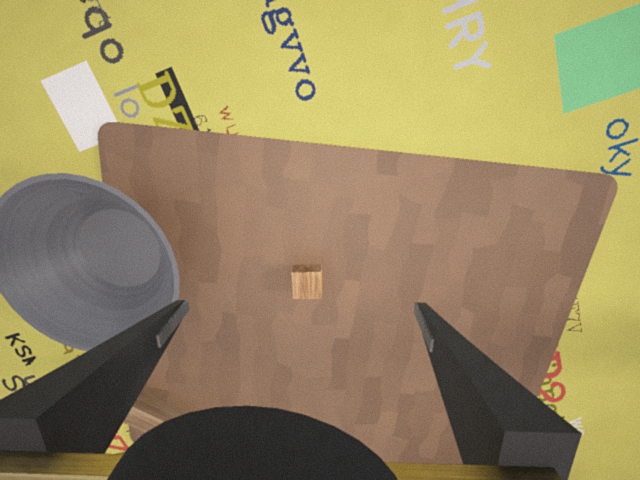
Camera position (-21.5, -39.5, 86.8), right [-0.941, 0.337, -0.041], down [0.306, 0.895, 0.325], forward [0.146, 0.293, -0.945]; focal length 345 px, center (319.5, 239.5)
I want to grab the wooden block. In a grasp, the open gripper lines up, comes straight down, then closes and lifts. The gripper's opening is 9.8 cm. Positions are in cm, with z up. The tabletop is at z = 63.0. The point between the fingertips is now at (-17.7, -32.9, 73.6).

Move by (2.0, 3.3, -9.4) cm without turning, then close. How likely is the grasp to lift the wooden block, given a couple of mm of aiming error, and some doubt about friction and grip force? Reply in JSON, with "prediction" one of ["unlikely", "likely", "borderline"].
{"prediction": "borderline"}
